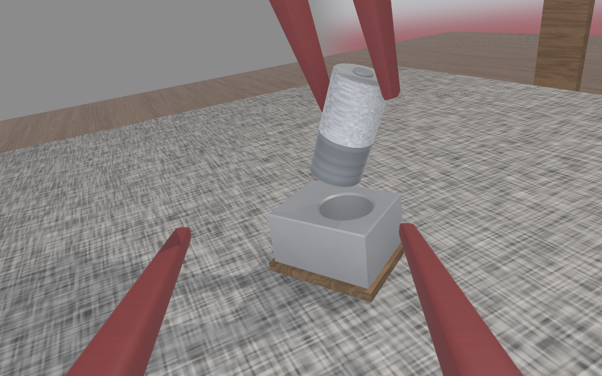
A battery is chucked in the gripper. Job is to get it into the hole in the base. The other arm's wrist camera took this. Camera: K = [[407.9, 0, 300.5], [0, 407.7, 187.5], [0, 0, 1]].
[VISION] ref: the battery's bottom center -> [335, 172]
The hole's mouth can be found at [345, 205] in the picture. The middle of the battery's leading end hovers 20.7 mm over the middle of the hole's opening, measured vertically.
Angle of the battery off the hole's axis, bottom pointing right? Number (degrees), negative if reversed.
-18
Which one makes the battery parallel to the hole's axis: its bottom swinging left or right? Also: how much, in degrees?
18 deg right
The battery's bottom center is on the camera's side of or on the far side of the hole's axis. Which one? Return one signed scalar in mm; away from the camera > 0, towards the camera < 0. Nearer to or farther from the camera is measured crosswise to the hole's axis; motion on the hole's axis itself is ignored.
-3.3
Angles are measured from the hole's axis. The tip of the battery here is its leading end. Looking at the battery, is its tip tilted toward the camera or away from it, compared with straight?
away
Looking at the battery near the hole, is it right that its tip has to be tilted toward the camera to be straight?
Yes
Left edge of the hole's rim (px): [319, 207]
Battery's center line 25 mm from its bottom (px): [348, 126]
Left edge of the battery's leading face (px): [309, 167]
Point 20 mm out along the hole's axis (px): [343, 170]
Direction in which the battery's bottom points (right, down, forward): [-0.19, 0.82, 0.54]
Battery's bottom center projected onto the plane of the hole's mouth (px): [338, 209]
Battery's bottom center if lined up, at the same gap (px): [342, 169]
